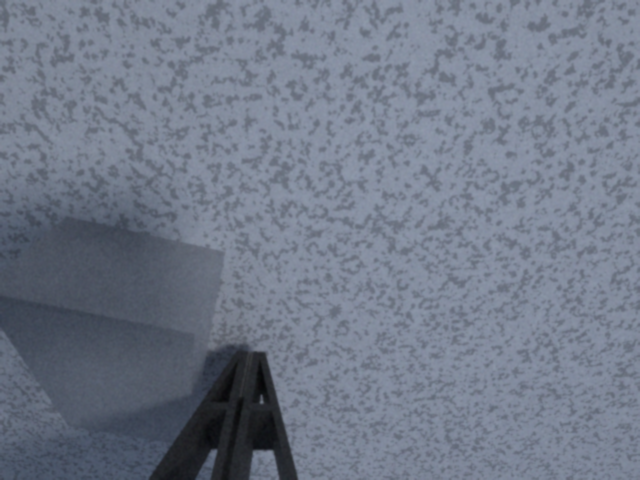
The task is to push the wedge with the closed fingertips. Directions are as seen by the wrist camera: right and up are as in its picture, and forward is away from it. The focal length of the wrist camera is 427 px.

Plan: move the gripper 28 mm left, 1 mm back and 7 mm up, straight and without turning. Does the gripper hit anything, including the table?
Yes

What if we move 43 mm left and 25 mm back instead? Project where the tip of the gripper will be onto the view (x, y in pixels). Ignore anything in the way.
(95, 394)
